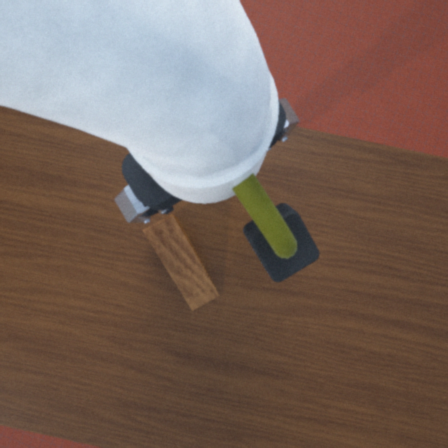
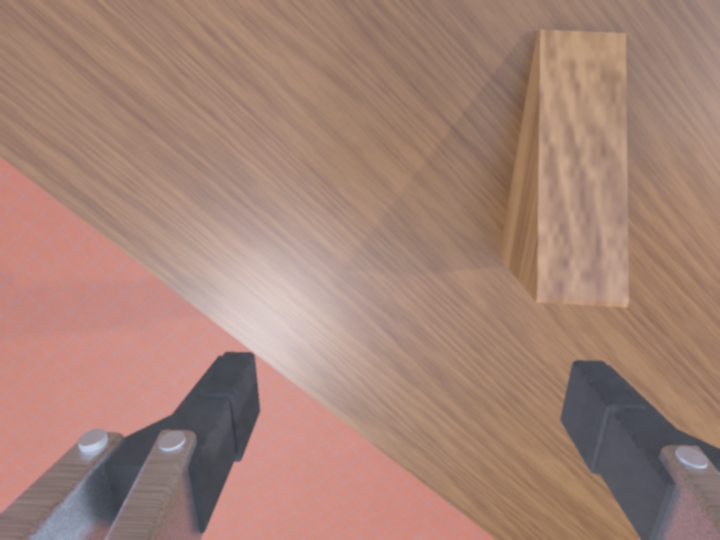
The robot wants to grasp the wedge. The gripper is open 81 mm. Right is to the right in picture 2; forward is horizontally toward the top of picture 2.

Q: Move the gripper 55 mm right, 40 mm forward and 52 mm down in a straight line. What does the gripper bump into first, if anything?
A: Nothing
